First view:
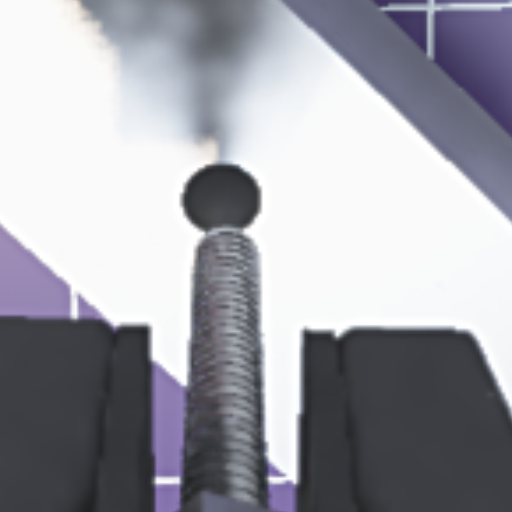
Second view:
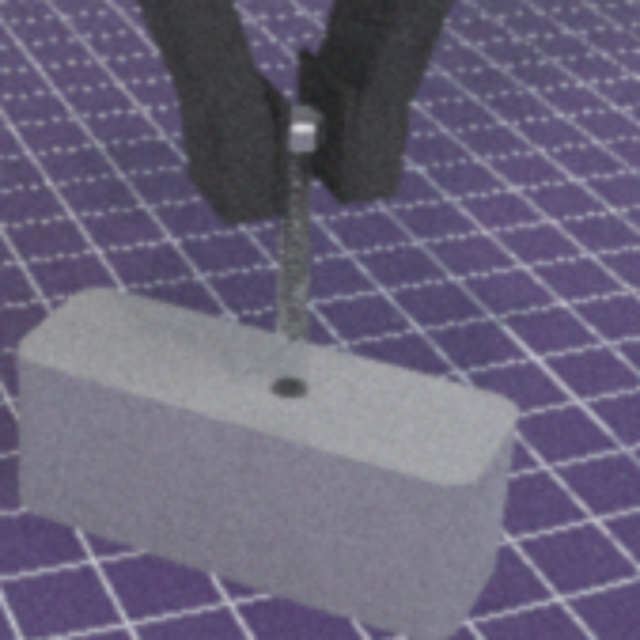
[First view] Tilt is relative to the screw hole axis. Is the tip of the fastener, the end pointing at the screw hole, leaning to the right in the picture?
Yes
